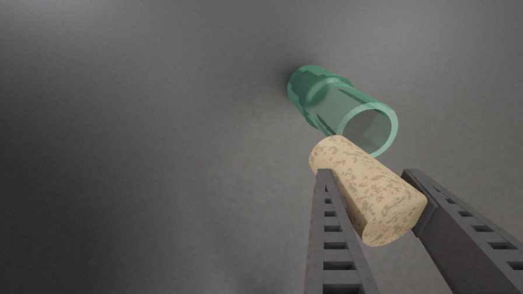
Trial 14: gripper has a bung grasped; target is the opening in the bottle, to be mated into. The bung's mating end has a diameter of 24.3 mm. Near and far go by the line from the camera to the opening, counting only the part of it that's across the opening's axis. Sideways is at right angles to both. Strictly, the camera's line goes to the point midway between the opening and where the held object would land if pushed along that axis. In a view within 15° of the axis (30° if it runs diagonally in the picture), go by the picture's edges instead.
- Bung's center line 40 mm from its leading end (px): [390, 216]
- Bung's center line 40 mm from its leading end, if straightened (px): [371, 211]
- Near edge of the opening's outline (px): [352, 117]
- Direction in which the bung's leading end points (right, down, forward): [-0.30, -0.51, 0.81]
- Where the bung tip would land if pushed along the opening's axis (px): [326, 151]
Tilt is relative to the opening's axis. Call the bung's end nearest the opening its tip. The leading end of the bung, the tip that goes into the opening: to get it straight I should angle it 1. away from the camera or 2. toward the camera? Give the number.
1
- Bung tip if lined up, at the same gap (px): [370, 136]
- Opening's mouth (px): [366, 133]
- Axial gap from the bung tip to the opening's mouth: 4.0 mm
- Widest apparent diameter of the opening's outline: 54 px
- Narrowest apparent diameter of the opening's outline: 41 px
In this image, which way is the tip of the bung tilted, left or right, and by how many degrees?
Left, 4 degrees
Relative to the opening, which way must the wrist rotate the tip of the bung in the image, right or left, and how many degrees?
Right, 4 degrees
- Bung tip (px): [329, 155]
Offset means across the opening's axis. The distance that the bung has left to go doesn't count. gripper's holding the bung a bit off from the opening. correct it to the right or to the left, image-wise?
to the right
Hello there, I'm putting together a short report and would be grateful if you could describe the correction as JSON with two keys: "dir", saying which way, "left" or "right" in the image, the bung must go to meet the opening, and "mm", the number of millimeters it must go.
{"dir": "right", "mm": 19.8}
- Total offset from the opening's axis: 21.2 mm
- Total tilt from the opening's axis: 13 degrees
